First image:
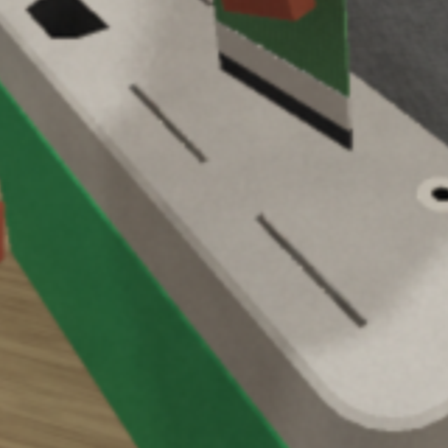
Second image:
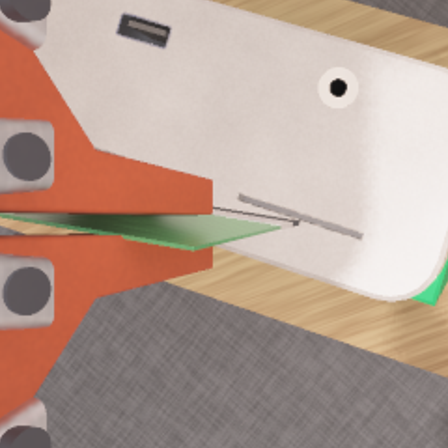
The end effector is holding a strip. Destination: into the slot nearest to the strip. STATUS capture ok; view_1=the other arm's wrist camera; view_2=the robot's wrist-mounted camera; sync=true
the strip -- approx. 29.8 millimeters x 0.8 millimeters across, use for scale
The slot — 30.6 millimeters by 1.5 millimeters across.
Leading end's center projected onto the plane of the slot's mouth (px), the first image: [283, 248]
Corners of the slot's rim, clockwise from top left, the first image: [253, 216], [260, 213], [367, 322], [359, 327]
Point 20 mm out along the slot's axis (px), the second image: [269, 215]
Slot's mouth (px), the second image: [299, 216]
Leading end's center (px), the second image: [220, 210]
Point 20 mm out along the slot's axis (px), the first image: [308, 173]
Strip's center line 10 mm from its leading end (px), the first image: [278, 55]

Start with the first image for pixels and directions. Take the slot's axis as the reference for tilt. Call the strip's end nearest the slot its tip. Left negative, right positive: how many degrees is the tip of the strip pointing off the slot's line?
4°

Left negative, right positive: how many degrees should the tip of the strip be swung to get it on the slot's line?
-4°
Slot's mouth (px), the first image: [307, 266]

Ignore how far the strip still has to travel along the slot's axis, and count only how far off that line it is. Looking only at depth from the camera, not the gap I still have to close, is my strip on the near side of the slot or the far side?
It's on the far side.

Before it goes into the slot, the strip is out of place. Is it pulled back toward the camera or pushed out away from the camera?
Pushed out
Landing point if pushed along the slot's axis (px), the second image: [274, 212]
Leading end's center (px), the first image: [283, 107]

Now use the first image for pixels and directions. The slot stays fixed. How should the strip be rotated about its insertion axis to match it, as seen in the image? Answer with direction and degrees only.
clockwise 8 degrees
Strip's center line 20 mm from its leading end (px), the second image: [162, 217]

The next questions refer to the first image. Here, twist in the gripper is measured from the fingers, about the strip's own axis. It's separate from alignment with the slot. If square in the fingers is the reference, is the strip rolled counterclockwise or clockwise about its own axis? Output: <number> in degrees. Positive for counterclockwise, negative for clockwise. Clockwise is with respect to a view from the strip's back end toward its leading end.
-9
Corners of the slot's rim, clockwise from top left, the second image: [238, 193], [362, 233], [360, 239], [236, 200]
